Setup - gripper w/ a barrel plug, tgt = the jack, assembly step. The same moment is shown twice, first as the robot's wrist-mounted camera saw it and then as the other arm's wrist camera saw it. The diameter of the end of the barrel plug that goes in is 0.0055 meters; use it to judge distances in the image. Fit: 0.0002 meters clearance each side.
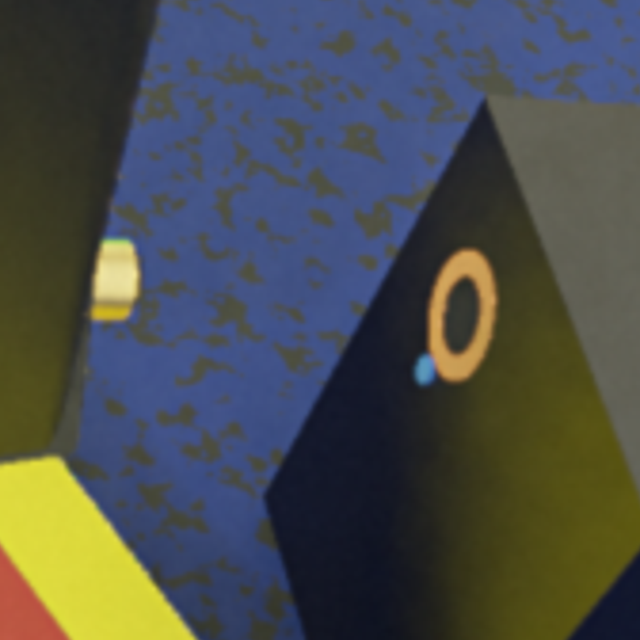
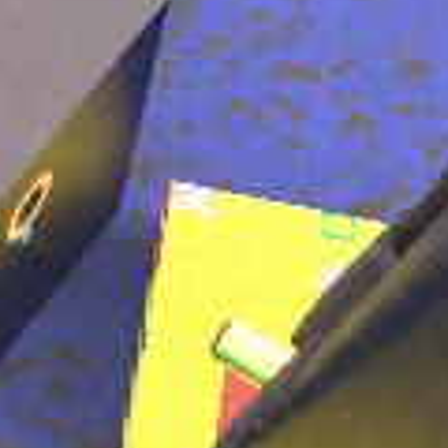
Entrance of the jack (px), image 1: (461, 315)
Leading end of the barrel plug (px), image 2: (218, 334)
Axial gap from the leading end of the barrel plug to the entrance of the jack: 26.0 mm

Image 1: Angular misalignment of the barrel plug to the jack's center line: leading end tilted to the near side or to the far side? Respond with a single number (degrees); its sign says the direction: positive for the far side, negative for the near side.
-1
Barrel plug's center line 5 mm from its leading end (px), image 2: (258, 358)
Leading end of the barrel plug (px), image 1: (133, 280)
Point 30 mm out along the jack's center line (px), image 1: (84, 303)
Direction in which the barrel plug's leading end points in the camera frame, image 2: [-0.81, -0.50, 0.30]
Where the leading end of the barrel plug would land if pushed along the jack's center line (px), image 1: (456, 292)

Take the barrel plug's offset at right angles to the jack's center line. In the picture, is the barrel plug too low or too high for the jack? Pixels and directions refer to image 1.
It's too high in the picture.

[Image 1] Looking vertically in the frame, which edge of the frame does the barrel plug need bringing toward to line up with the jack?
The bottom edge
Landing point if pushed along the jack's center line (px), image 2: (20, 216)

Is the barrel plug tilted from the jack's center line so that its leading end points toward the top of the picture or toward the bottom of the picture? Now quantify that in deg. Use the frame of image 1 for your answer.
Up, 1°
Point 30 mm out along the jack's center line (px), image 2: (258, 342)

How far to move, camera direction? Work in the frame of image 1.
1.1 mm toward the camera.

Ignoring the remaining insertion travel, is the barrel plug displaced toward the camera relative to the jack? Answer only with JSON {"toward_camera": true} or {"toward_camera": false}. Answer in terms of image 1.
{"toward_camera": false}
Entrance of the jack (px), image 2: (29, 207)

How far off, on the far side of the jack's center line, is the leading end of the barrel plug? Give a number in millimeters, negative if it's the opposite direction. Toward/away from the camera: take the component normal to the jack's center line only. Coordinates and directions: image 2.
-1.4

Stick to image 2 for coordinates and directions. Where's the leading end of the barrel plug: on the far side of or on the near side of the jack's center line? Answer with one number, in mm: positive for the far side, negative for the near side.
-1.4

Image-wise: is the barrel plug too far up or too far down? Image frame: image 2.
Too far down

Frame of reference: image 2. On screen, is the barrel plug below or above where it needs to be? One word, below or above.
below

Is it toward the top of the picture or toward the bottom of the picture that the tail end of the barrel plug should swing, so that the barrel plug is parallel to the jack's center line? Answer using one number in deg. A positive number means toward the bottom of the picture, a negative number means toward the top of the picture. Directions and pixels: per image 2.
-1
